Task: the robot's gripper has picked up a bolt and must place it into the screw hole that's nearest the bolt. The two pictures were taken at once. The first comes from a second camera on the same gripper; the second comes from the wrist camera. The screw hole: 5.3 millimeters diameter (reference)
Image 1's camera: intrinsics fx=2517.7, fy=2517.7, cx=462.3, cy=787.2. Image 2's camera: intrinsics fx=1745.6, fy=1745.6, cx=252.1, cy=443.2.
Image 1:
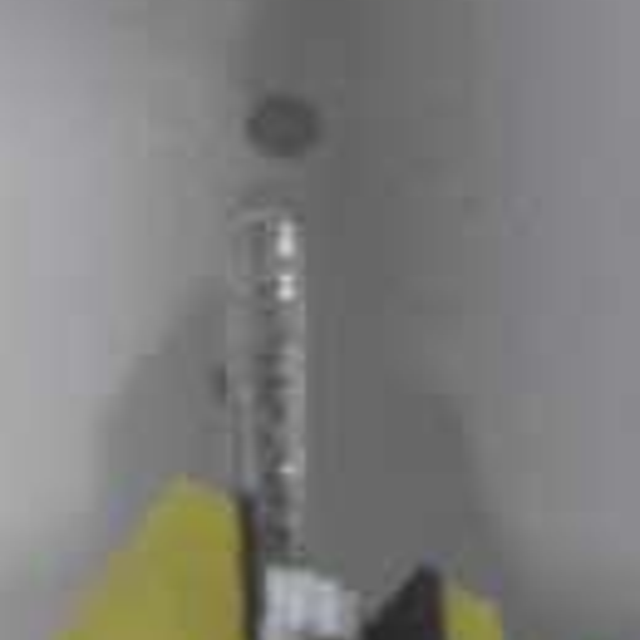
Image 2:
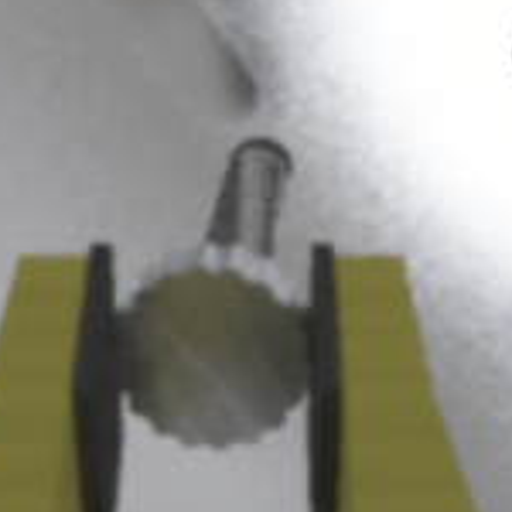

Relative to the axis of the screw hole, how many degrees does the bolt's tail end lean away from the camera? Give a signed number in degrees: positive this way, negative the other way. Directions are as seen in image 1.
11

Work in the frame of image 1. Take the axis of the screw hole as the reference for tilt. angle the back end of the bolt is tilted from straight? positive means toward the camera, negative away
-11°

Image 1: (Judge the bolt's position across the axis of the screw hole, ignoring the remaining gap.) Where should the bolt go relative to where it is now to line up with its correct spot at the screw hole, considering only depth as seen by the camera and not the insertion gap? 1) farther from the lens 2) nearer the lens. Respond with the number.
2

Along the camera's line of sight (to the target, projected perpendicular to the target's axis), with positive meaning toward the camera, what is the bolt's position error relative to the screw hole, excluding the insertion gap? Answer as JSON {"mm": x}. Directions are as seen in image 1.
{"mm": -3}

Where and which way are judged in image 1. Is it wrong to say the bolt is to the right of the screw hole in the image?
Yes

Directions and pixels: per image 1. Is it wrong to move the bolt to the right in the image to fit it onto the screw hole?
No
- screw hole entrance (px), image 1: (283, 128)
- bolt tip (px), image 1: (266, 233)
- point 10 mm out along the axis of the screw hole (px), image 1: (286, 226)
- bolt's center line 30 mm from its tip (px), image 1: (267, 625)
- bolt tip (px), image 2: (256, 179)
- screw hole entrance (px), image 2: (260, 166)
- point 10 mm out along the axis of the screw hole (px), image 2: (260, 229)
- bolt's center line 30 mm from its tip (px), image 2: (215, 338)
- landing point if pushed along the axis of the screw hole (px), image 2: (256, 133)
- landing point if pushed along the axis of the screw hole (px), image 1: (265, 160)
